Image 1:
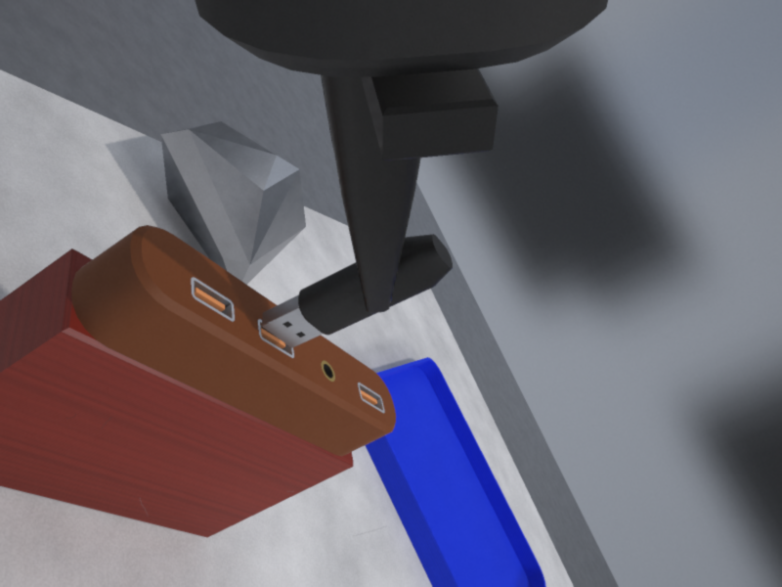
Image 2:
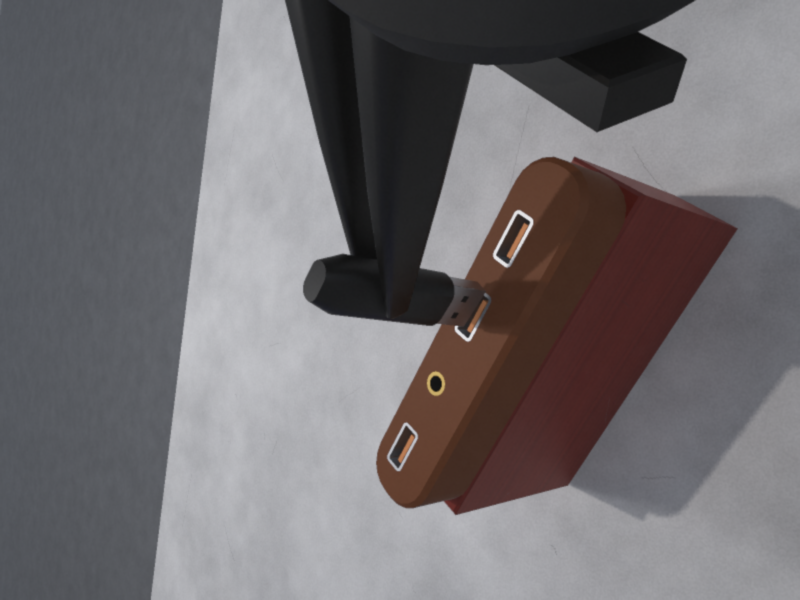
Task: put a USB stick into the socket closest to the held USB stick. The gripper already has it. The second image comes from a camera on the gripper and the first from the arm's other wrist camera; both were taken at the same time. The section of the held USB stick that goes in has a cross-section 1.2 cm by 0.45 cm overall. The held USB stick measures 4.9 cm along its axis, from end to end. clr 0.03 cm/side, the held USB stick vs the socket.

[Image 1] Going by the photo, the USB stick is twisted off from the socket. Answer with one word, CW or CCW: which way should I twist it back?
CCW
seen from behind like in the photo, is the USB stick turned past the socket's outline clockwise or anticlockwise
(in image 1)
clockwise
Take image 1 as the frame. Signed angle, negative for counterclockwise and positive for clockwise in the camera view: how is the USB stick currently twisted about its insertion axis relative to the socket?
5.4°
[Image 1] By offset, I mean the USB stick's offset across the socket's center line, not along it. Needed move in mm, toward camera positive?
-2.3 mm
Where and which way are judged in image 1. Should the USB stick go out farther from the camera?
Yes
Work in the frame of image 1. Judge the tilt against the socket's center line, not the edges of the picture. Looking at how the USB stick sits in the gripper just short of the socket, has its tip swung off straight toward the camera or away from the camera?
Its tip has swung 4.0° away from the camera.
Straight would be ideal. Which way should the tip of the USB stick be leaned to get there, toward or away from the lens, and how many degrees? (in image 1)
Toward the lens, 4.0°
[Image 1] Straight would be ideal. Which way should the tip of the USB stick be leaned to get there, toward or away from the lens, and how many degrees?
Toward the lens, 4.0°
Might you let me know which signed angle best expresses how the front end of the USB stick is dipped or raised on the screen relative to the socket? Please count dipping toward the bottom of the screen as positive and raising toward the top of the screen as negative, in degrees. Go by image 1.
-4.2°
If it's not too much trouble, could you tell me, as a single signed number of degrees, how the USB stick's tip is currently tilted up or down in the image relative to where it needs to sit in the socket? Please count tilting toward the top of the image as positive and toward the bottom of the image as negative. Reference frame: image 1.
+4.2°
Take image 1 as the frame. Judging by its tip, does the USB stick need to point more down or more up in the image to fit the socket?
down
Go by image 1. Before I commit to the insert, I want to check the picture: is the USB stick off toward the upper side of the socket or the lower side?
It's off toward the upper side in the picture.
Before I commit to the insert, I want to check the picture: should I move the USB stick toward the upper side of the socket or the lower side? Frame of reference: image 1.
Move it toward the lower side in the picture.
